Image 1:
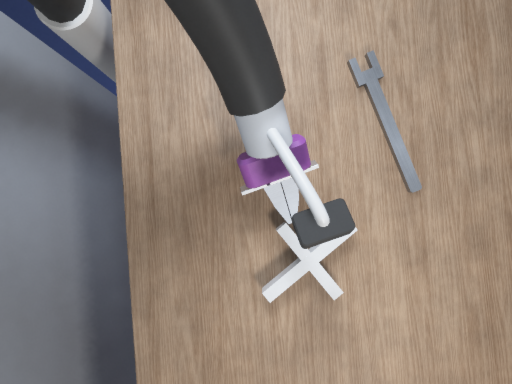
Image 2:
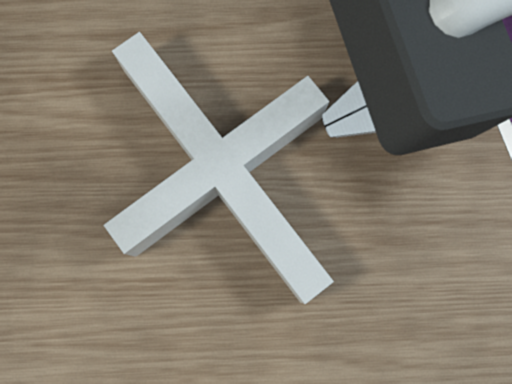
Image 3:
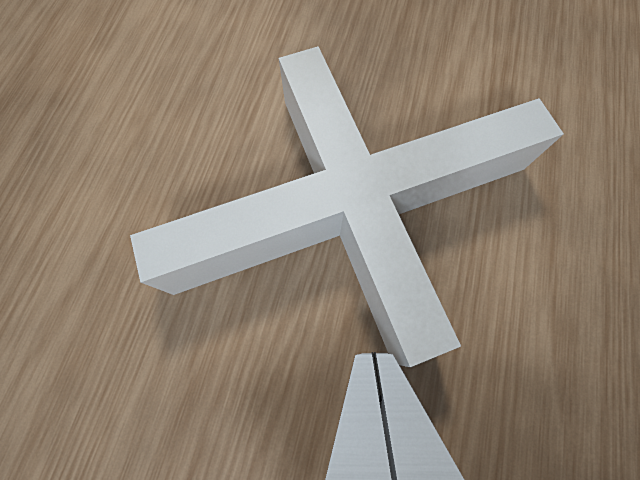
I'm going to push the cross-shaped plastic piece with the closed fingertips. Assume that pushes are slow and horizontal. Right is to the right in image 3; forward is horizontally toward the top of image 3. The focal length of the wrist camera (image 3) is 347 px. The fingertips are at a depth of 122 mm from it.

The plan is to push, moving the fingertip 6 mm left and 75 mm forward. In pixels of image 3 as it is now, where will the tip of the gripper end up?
(349, 169)

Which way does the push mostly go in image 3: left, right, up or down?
up

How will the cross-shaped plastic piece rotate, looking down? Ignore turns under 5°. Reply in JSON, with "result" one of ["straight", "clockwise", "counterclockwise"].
{"result": "straight"}

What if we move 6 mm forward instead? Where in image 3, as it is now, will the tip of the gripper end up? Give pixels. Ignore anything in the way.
(370, 340)
